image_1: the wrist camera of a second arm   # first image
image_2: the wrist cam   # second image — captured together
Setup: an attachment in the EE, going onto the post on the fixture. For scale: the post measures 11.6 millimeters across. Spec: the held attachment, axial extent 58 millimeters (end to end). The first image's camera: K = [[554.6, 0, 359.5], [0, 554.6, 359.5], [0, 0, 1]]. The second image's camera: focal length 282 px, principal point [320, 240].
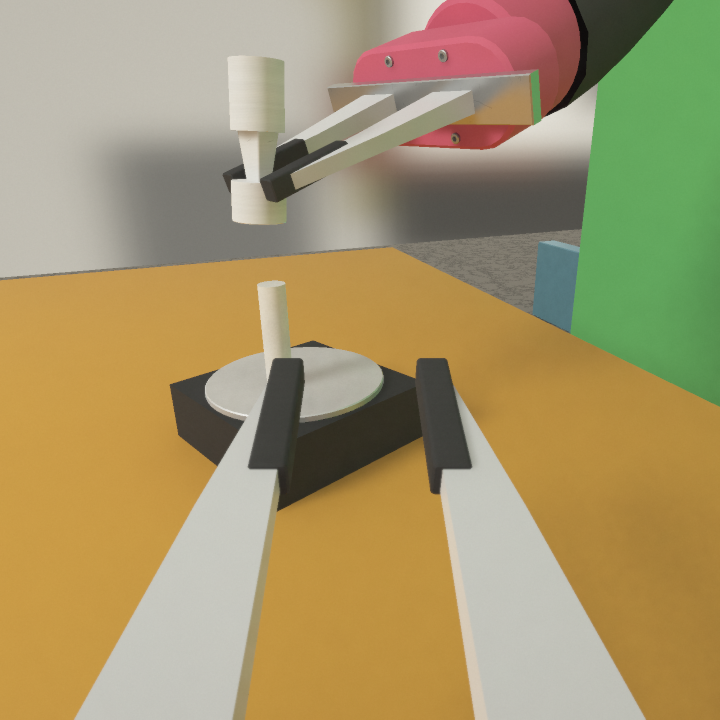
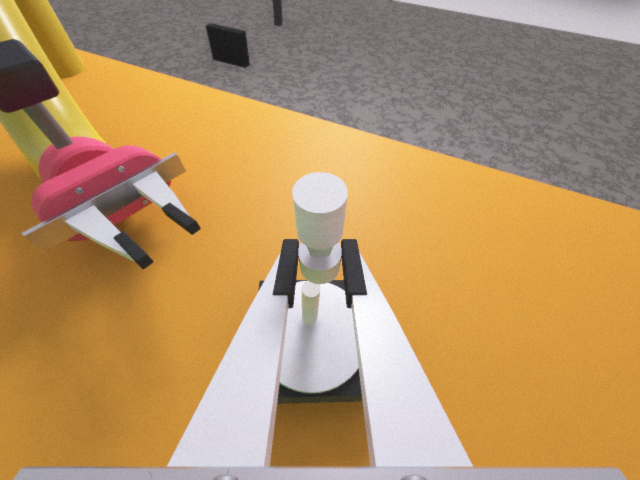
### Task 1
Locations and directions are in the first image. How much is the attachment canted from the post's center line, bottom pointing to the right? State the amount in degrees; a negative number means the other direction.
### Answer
-4
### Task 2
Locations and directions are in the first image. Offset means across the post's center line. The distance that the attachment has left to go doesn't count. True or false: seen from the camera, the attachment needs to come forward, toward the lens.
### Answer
True
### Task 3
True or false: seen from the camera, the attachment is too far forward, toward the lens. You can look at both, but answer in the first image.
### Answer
False
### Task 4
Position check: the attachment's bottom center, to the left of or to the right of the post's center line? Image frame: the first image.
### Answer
Left
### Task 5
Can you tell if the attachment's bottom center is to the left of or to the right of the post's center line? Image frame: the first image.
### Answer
Left
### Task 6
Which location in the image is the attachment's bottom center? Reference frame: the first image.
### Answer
[259, 221]
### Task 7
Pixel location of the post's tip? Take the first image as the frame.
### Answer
[271, 283]
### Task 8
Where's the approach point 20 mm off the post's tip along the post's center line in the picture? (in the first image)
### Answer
[266, 235]
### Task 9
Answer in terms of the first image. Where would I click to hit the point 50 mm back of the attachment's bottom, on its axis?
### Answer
[256, 83]
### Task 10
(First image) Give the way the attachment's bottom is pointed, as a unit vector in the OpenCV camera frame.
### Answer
[-0.04, 0.93, 0.36]
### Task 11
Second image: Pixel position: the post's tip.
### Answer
[311, 288]
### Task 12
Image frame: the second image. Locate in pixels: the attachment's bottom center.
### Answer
[319, 266]
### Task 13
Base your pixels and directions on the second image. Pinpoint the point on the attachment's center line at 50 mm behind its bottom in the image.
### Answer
[319, 205]
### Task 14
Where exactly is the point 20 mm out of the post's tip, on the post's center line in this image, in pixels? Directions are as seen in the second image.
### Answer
[312, 271]
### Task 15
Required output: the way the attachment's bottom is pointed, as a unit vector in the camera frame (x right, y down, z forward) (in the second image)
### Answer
[0.00, 0.56, 0.83]
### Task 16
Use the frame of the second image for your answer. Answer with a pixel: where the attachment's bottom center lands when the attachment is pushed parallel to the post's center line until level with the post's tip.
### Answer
[317, 288]
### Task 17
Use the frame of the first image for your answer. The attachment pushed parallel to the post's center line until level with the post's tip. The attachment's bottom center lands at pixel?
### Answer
[265, 282]
